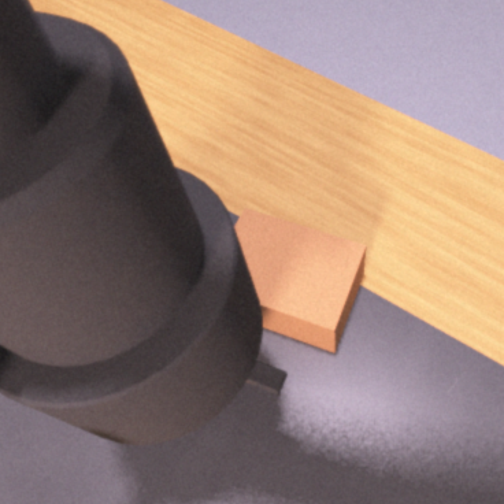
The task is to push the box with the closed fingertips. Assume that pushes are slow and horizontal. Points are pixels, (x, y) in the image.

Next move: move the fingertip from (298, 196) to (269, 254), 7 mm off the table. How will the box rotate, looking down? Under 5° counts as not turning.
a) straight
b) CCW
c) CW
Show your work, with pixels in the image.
In the image, it goes mostly down.
The center of mass is at (289, 279). Projected to the push's height, it's at (290, 287).
The push's line passes left of the center of mass.
Pushing down, left of the center of mass, turns it counterclockwise.
Answer: b
